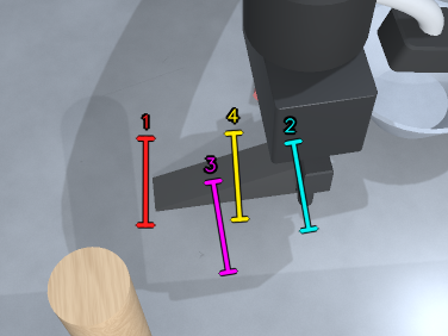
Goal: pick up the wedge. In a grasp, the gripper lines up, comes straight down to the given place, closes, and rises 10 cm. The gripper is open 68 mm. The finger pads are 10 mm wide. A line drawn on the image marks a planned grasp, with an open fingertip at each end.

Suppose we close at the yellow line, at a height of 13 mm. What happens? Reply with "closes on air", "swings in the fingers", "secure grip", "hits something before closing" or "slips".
secure grip
